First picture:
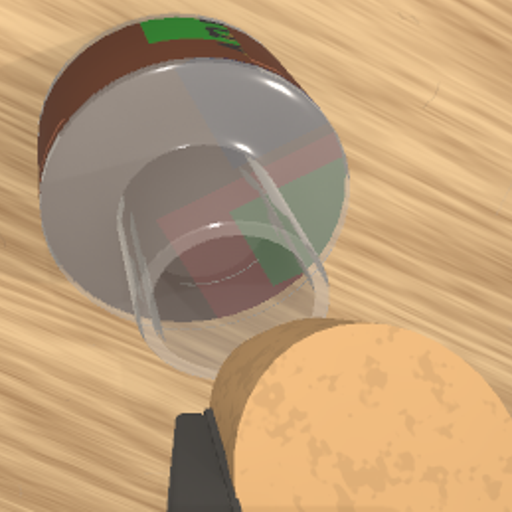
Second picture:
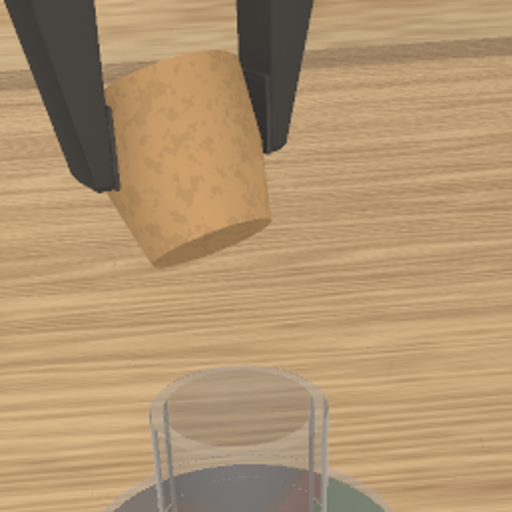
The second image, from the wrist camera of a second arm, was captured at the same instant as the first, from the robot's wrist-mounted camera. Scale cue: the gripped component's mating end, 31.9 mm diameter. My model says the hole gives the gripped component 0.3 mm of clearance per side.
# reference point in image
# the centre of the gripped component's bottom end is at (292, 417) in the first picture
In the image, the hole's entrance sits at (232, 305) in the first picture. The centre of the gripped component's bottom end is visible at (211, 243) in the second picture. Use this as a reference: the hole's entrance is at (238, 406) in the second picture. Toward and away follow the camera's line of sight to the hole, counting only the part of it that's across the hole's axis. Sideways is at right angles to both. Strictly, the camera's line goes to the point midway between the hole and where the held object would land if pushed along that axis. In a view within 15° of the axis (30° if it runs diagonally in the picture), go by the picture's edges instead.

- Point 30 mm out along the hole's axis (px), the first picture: (280, 430)
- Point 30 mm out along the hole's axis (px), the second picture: (232, 272)
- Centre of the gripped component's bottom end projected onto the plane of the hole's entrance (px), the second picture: (220, 394)
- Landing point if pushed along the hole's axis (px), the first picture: (234, 276)

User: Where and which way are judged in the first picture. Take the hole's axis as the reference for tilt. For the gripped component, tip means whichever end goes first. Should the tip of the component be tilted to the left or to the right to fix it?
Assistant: The tip should be tilted to the right.

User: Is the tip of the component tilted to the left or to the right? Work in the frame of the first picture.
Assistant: The tip is tilted to the left.

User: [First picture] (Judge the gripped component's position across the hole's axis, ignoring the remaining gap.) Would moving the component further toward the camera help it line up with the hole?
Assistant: No

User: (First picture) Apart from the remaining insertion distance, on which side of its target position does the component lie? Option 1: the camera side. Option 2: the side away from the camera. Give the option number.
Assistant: 1

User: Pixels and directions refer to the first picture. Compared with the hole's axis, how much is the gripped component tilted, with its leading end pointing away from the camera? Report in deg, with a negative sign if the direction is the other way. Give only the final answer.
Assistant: +32

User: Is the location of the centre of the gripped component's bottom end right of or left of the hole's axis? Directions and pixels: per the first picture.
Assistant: Right

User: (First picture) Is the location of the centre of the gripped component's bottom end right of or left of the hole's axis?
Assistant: Right

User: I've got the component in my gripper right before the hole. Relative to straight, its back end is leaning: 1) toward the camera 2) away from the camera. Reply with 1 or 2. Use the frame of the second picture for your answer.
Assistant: 2

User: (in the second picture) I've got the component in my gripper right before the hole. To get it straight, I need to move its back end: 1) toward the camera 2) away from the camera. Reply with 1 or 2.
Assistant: 1

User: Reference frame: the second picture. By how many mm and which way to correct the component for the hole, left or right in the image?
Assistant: 3.8 mm right

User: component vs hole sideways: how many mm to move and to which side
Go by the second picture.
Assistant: 3.8 mm, right
